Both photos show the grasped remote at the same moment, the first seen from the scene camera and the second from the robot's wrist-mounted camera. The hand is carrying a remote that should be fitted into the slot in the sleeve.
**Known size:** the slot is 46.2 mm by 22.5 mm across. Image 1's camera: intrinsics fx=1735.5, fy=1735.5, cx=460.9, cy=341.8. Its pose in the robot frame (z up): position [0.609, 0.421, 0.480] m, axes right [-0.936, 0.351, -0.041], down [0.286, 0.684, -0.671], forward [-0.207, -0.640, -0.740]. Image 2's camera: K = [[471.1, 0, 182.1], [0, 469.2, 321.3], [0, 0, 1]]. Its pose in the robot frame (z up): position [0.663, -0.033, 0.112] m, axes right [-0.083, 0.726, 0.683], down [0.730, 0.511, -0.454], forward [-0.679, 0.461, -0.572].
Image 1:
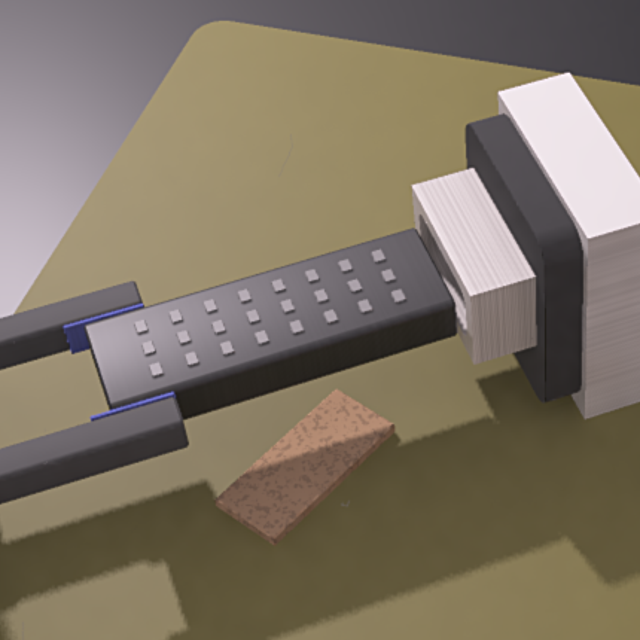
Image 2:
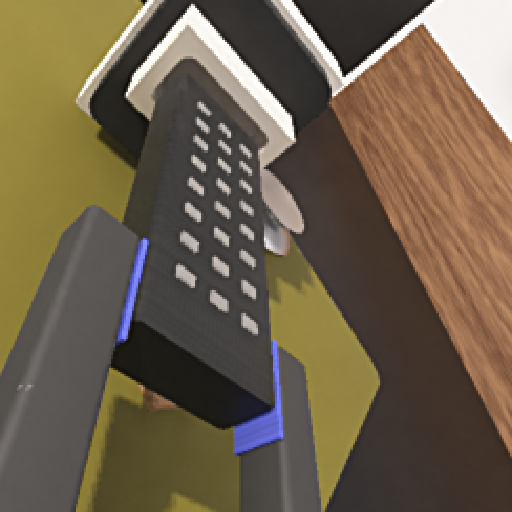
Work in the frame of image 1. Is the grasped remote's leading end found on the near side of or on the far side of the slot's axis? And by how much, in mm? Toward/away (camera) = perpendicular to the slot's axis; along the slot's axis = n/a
1.1 mm to the far side
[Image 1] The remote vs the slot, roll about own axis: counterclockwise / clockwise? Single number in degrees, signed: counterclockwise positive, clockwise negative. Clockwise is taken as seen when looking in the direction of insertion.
0
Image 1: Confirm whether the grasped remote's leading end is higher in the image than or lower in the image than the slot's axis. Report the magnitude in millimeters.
1.5 mm lower
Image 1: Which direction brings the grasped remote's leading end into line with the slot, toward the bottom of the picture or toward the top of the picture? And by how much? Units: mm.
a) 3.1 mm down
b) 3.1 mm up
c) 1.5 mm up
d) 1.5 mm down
c
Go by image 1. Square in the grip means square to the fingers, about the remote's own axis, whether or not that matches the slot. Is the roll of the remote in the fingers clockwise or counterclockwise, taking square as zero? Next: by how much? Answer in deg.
0°
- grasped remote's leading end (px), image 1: [436, 280]
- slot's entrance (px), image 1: [442, 274]
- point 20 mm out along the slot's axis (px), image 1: [387, 290]
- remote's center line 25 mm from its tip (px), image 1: [368, 301]
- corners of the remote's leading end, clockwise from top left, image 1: [415, 227], [455, 302], [457, 334], [418, 259]
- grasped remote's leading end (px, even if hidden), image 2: [208, 126]
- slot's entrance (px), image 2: [211, 120]
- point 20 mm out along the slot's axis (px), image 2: [209, 144]
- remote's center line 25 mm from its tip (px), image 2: [205, 159]
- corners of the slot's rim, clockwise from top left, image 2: [188, 50], [273, 141], [230, 178], [146, 97]
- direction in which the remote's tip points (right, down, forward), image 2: [0.08, -0.73, 0.67]
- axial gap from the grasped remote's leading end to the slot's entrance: 2.4 mm
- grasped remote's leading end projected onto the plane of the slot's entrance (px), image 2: [208, 124]
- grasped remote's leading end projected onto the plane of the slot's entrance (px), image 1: [443, 278]
